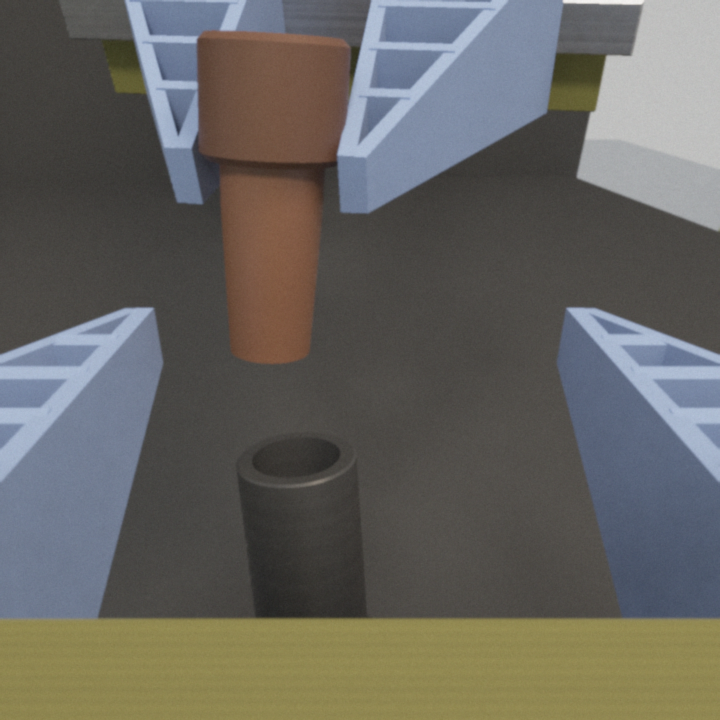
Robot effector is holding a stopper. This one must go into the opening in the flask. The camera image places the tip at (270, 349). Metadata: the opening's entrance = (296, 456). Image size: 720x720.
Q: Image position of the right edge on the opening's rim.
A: (340, 451)

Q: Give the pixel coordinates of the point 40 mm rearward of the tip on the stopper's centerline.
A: (274, 74)

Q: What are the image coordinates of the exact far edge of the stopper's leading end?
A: (269, 336)

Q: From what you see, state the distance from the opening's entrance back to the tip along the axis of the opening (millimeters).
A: 22.8 mm

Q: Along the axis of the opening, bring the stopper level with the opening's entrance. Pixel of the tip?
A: (283, 479)

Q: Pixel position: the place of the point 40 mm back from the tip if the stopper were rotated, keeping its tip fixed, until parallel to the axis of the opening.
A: (241, 74)

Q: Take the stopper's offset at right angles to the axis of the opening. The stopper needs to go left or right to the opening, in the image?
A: Right

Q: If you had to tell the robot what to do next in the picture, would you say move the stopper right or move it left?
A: I'd say move it right.

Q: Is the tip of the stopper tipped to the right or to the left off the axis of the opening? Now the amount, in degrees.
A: Left, 6°

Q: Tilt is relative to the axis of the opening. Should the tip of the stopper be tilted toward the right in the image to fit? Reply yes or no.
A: yes

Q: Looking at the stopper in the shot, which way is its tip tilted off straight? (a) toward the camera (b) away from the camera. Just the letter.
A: b

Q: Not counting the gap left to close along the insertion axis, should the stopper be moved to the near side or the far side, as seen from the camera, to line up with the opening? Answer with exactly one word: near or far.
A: far

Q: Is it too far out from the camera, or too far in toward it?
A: Too far in toward the camera, 8.2 mm.
